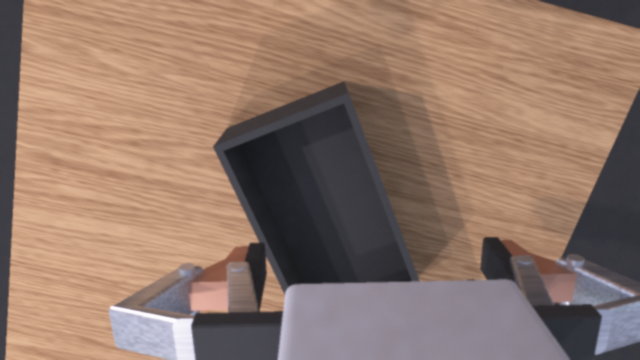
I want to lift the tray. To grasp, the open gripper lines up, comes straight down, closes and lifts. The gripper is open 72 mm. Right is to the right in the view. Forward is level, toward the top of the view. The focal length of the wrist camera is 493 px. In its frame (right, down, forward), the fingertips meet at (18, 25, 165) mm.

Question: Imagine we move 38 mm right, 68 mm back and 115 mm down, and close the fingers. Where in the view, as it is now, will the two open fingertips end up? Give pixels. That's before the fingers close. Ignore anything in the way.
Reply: (351, 266) and (471, 263)

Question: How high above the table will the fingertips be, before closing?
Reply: 24 mm

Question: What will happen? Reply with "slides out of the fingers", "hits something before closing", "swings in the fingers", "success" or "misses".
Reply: success
